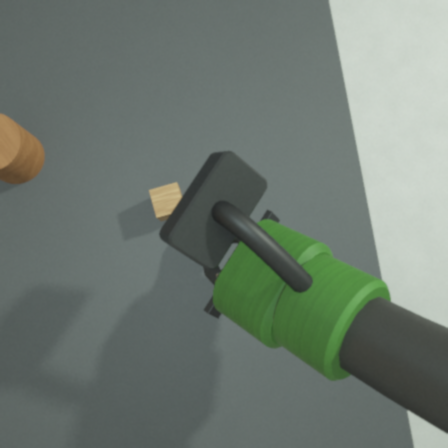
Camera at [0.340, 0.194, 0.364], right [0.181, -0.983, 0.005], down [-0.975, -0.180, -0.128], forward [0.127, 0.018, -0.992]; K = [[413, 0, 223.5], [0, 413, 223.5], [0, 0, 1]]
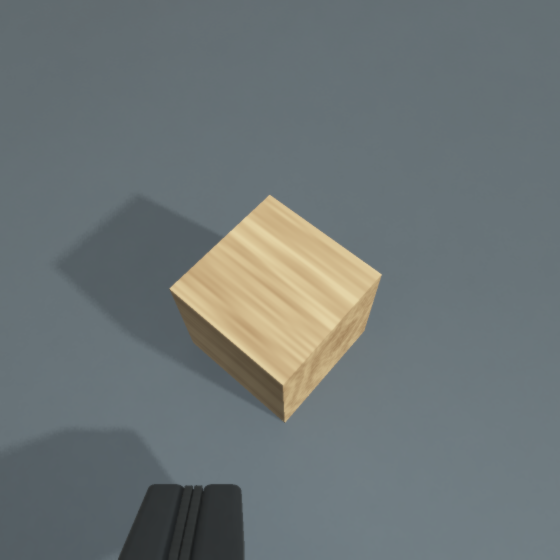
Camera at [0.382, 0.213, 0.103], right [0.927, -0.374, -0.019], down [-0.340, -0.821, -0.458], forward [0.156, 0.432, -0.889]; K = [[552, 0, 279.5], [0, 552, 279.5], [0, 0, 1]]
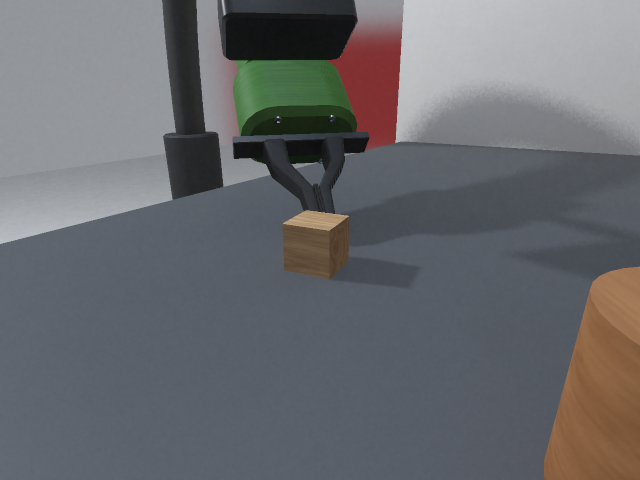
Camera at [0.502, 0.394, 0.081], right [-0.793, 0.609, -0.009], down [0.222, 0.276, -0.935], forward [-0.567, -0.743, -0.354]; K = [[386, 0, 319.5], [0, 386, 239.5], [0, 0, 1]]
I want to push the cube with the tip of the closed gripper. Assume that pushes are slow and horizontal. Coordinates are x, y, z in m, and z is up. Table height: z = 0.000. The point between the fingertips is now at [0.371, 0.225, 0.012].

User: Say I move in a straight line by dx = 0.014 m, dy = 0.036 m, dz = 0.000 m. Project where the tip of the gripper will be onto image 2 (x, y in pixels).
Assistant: [207, 289]

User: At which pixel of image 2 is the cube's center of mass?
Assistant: [277, 312]

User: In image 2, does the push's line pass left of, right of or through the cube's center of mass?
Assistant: Left of it

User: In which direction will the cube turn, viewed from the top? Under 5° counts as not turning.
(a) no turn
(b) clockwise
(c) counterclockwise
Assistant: b

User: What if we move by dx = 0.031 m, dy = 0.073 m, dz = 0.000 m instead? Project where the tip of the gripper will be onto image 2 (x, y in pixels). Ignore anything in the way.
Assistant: [229, 122]

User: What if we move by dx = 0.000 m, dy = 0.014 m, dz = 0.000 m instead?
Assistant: [170, 429]
